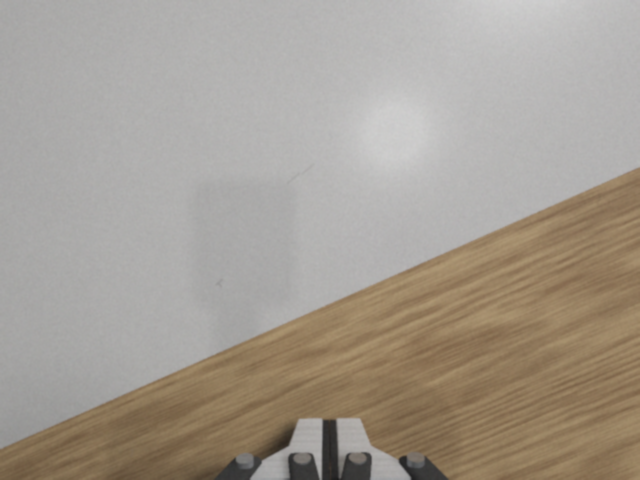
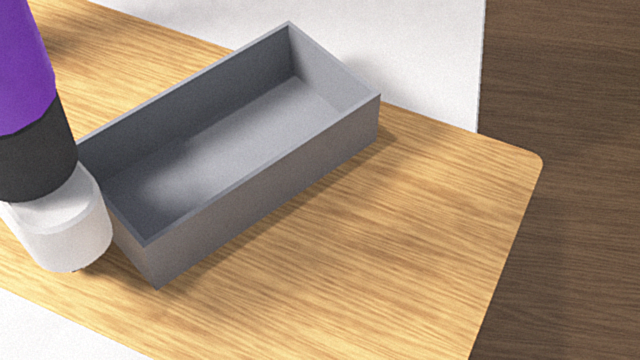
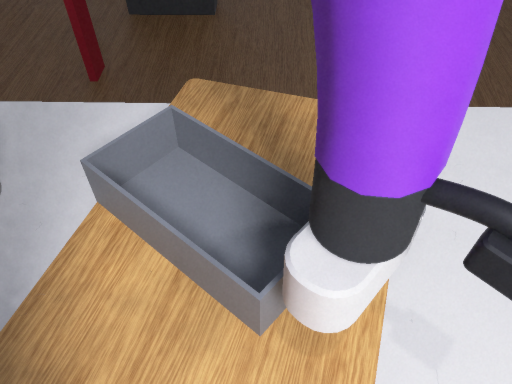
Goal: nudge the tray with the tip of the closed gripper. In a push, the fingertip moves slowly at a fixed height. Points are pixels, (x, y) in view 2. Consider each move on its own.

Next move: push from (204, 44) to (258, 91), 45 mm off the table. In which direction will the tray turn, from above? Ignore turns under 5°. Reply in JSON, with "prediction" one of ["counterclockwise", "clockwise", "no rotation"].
{"prediction": "clockwise"}

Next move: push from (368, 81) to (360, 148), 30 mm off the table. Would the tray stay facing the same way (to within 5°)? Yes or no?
No

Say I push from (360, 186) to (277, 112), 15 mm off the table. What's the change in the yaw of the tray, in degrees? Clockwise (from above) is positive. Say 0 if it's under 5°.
-38
